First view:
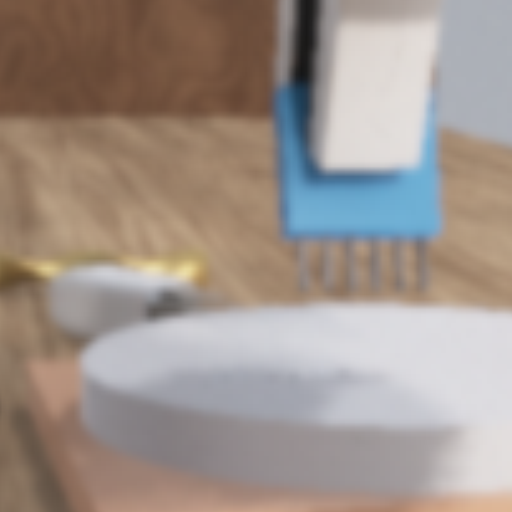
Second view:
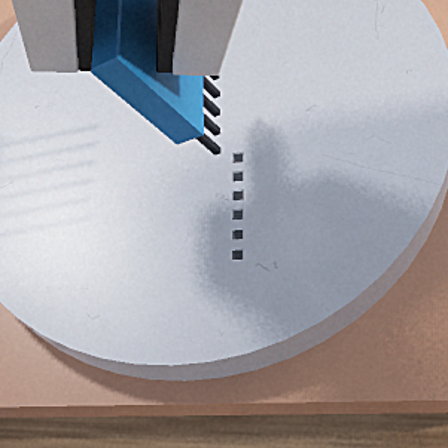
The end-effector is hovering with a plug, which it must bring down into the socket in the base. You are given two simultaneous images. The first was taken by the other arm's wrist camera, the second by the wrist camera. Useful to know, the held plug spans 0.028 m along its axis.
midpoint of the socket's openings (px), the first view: [281, 374]
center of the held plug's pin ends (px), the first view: [364, 290]
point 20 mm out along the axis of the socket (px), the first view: [282, 227]
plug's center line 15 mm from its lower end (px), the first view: [358, 182]
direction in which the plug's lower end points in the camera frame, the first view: [0.06, 1.00, -0.01]
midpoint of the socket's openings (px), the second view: [237, 204]
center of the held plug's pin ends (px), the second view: [217, 104]
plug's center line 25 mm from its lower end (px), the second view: [120, 11]
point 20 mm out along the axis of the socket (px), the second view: [211, 138]
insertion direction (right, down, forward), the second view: [0.30, 0.40, 0.87]
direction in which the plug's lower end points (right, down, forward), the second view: [0.60, 0.36, 0.71]
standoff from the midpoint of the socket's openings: 11.0 mm
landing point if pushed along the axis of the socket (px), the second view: [230, 141]
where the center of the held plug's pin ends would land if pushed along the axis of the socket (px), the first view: [363, 369]
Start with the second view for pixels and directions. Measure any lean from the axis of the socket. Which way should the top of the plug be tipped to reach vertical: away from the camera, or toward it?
toward
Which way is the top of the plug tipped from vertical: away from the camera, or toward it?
away
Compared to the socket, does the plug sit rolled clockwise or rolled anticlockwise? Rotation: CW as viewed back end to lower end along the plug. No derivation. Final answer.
anticlockwise
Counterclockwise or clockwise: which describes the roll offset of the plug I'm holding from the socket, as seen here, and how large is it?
Counterclockwise, 2.2°.
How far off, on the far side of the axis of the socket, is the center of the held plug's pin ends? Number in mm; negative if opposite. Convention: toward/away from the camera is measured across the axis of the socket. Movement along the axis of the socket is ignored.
+11.9
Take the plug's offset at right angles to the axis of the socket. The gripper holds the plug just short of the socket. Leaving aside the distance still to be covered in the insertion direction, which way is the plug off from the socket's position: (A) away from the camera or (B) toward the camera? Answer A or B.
A
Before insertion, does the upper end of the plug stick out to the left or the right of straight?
left
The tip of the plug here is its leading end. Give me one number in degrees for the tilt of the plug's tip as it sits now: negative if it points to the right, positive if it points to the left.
-18.5°
